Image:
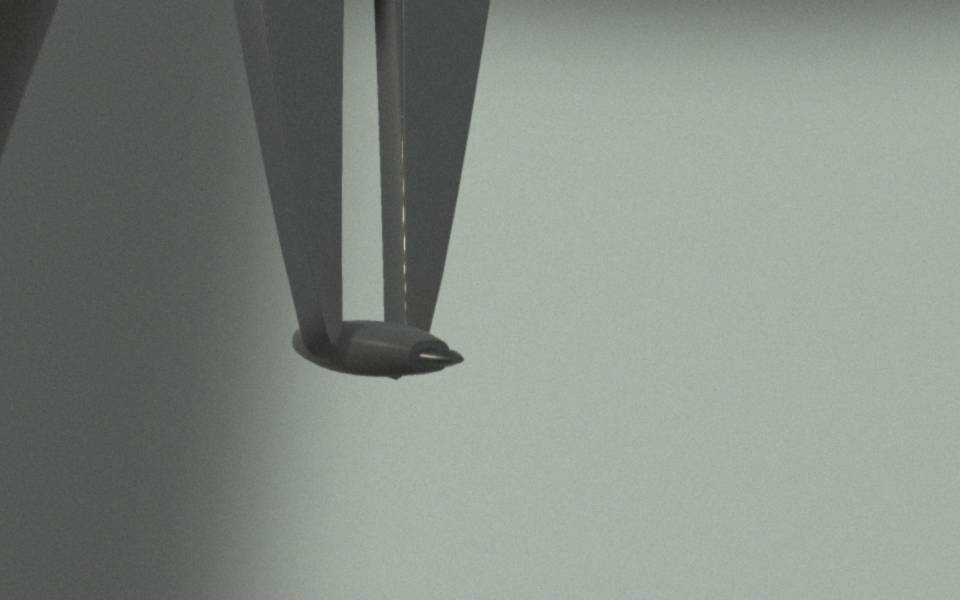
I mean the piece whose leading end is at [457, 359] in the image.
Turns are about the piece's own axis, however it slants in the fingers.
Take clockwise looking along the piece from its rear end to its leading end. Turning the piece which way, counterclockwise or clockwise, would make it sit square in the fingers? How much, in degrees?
counterclockwise, 17°
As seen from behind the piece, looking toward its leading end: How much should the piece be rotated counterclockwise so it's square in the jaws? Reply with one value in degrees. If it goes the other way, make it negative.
+17
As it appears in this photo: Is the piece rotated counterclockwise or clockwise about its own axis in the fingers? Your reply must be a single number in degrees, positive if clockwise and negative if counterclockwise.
-17
